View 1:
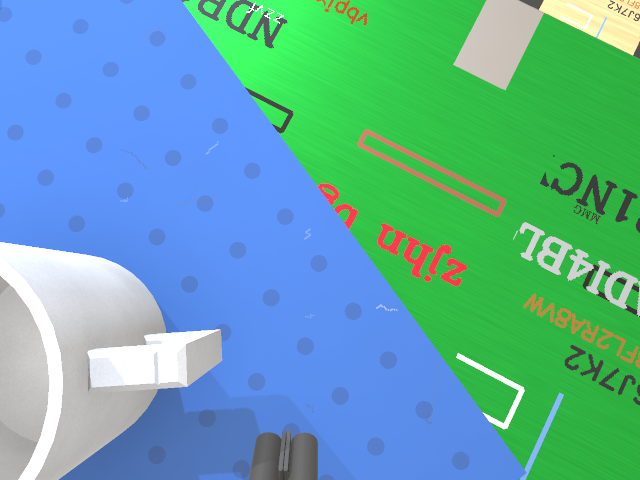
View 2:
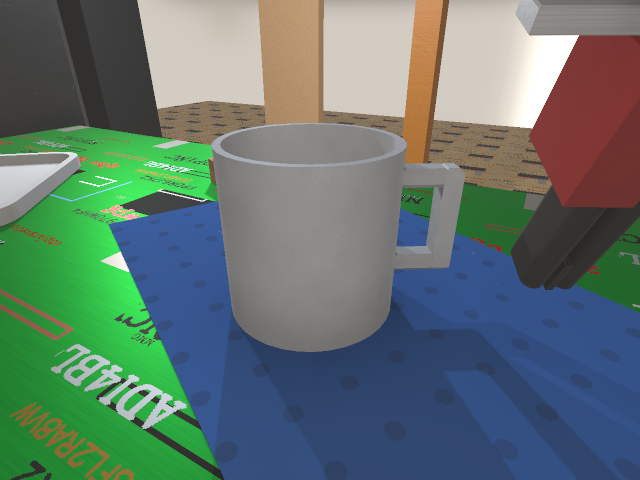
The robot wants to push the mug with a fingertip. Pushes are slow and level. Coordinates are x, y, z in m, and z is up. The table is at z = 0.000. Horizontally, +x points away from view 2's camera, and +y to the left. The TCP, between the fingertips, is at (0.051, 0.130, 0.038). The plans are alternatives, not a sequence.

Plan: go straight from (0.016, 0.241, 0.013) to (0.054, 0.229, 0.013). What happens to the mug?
It slides along with almost no turn.

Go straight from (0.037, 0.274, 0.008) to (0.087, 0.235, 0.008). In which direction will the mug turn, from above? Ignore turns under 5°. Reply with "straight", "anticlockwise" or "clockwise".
clockwise

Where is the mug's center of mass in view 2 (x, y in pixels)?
(322, 238)

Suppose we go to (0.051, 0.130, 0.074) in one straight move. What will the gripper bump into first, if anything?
Nothing

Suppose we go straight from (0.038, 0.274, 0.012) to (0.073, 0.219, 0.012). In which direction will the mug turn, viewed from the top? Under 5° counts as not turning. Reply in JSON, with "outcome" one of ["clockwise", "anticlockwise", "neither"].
{"outcome": "anticlockwise"}

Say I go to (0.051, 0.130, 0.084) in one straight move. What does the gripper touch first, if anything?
Nothing

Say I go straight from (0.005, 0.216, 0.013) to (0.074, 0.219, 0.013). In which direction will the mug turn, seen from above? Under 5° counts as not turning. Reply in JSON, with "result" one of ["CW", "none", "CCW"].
{"result": "none"}

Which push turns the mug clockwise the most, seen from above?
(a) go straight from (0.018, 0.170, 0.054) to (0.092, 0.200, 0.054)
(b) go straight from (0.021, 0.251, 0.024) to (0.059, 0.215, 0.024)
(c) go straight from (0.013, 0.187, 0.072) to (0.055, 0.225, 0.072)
(c)

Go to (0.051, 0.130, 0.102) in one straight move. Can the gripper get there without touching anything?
Yes
